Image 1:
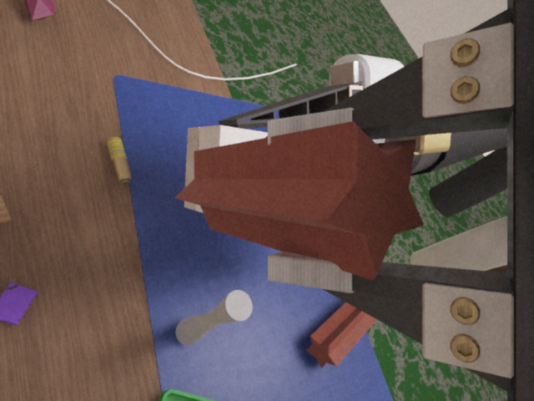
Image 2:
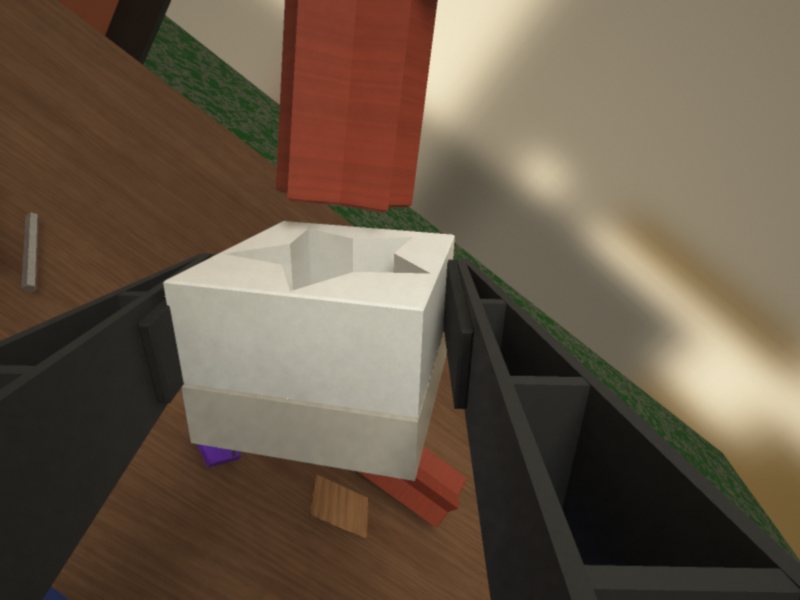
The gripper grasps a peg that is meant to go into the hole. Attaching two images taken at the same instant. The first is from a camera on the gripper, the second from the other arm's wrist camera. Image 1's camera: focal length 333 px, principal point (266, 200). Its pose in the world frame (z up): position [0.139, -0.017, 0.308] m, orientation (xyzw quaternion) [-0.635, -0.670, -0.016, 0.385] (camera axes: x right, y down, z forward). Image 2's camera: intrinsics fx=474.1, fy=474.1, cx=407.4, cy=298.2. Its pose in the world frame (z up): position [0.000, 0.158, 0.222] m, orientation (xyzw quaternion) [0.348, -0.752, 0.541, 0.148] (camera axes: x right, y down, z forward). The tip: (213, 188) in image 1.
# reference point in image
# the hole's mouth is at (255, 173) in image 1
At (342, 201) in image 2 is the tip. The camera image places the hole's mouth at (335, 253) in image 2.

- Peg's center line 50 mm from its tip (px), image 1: (269, 191)
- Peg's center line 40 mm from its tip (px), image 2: (357, 37)
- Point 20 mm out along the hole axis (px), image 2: (332, 156)
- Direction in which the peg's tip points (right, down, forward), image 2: [-0.13, 0.95, 0.28]
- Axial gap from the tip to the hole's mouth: 5 mm
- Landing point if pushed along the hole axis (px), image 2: (343, 220)
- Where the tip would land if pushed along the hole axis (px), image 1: (208, 186)

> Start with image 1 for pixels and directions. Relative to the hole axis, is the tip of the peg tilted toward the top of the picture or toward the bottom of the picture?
Down

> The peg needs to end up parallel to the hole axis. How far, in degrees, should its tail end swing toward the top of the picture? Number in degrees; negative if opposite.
-3

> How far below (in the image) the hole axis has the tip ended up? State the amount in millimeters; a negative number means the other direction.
10

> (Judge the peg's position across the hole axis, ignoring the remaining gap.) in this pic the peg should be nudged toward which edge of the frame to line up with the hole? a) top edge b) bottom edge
a

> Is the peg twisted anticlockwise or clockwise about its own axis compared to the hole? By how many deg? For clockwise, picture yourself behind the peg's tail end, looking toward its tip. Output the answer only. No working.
Clockwise, 22 degrees

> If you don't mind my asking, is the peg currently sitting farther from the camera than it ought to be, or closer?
closer

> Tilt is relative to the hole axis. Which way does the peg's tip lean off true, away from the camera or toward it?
Away

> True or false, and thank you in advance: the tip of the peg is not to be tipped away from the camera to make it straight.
True

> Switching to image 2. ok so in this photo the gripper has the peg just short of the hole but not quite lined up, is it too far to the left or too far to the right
too far to the right

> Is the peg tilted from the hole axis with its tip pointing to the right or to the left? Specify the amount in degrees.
Left, 6 degrees

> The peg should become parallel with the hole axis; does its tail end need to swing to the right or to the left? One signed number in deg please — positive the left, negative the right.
6
